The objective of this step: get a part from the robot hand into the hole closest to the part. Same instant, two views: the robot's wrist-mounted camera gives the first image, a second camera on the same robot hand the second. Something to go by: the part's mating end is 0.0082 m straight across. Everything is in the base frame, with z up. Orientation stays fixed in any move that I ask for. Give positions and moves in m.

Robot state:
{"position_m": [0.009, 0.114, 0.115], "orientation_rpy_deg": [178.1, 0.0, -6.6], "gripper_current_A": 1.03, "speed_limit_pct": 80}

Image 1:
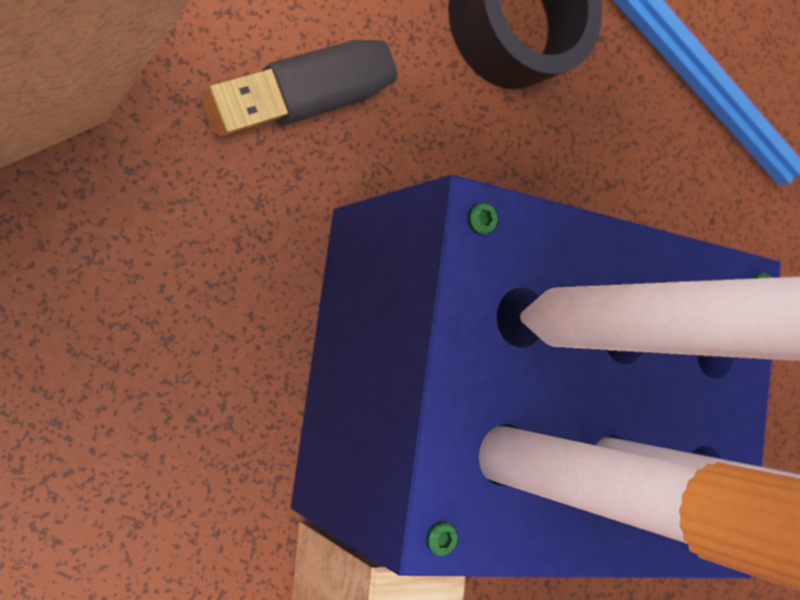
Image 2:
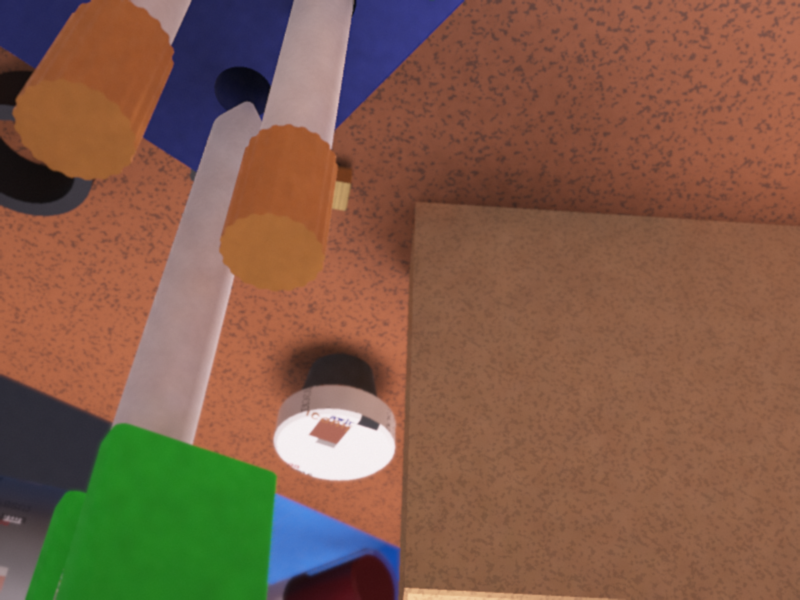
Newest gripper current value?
1.03 A
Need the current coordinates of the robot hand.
[0.009, 0.114, 0.115]
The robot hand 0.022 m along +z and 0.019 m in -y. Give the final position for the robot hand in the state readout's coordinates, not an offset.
[0.009, 0.095, 0.137]
